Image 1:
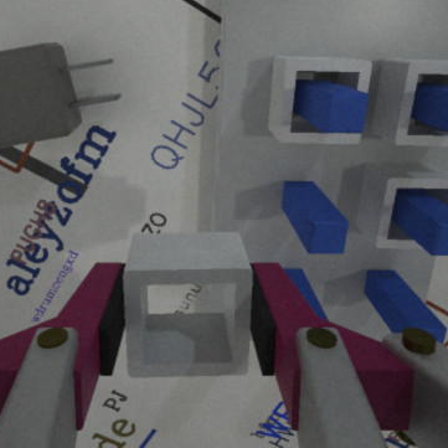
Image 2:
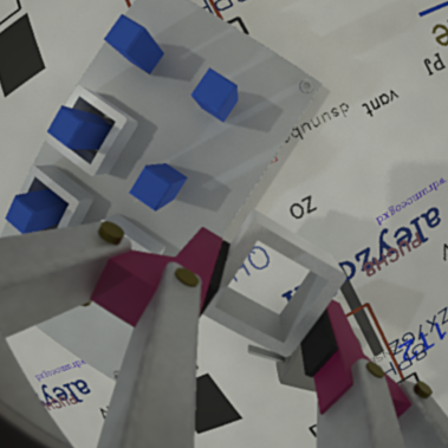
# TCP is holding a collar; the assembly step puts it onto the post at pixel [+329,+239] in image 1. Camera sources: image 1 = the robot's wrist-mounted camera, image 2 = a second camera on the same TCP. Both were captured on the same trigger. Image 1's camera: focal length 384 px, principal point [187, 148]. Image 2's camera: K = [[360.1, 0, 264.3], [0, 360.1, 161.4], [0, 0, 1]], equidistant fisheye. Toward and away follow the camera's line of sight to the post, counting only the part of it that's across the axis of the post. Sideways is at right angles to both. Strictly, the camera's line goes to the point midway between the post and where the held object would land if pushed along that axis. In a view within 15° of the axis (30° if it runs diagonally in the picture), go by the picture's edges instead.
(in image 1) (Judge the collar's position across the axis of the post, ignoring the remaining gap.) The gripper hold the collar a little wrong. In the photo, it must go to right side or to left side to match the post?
Right side
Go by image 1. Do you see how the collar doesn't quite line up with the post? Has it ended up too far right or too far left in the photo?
It's ended up too far left.
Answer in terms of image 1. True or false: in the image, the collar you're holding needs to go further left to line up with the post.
False
